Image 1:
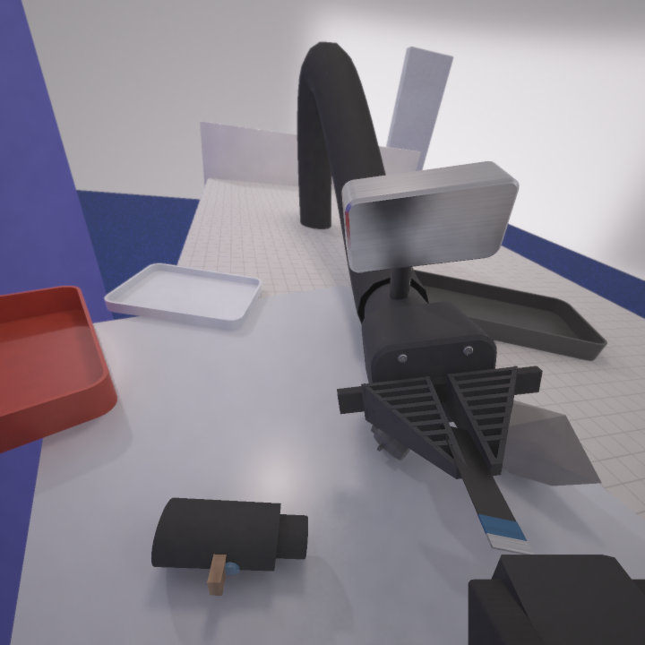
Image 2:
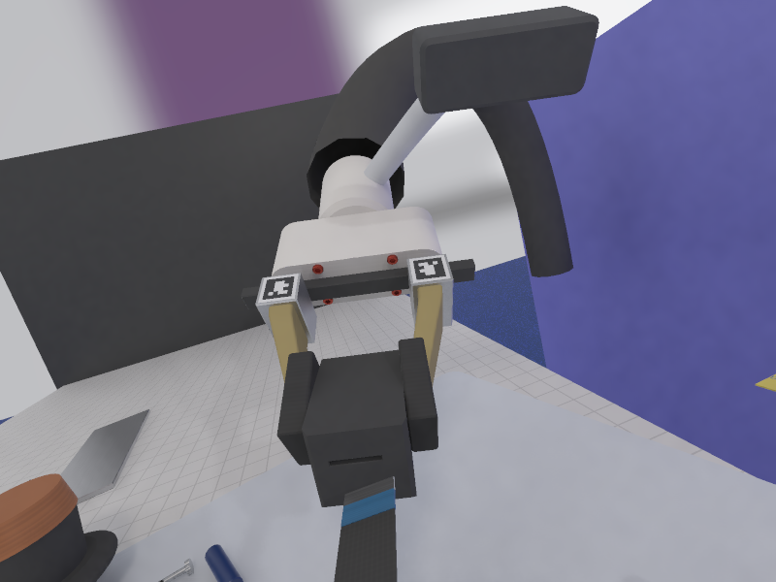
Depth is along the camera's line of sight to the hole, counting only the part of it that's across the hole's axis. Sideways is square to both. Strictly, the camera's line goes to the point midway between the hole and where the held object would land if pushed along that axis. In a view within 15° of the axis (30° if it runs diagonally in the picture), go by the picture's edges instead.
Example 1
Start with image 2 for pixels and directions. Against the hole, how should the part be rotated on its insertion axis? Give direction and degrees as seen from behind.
Clockwise 17°
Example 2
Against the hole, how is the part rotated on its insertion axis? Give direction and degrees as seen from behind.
Anticlockwise 17°
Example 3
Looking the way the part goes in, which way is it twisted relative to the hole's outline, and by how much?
Counterclockwise, 17°
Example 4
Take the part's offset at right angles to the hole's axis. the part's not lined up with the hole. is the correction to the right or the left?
to the left
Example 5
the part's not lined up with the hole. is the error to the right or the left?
to the right
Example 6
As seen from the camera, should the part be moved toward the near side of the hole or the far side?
near
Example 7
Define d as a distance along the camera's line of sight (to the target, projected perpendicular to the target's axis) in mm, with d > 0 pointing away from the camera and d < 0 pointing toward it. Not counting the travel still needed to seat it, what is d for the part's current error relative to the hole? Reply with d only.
1.0
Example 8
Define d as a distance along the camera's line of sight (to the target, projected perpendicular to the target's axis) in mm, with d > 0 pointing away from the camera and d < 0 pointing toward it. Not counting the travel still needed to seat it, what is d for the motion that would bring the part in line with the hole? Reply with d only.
-1.0
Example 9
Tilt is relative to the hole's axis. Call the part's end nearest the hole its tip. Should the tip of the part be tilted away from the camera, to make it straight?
No
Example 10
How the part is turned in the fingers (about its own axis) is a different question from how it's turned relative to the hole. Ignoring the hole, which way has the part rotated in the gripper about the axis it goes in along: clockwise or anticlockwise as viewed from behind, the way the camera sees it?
anticlockwise
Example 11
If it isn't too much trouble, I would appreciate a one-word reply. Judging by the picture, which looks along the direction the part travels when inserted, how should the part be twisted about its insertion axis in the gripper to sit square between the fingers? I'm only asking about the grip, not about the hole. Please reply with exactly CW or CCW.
CW
